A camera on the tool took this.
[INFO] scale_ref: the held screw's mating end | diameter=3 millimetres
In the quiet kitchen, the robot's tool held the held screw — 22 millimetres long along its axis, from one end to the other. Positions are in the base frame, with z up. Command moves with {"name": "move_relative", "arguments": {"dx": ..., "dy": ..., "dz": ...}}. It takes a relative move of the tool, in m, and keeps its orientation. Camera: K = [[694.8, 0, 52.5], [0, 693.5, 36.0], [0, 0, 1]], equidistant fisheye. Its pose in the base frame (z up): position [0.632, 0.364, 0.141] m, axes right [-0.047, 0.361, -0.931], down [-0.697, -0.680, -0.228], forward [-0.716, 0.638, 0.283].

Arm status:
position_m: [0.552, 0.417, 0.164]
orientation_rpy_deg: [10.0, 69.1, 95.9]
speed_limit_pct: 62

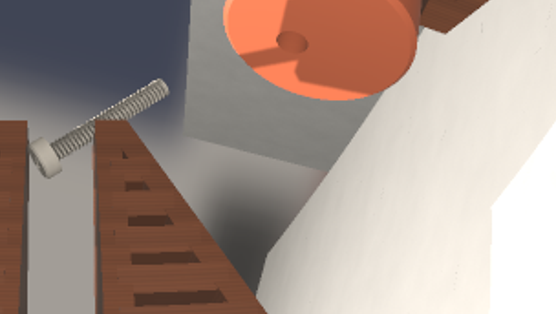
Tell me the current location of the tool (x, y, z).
[0.552, 0.417, 0.164]

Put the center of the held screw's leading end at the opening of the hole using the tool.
{"name": "move_relative", "arguments": {"dx": 0.014, "dy": 0.001, "dz": -0.017}}
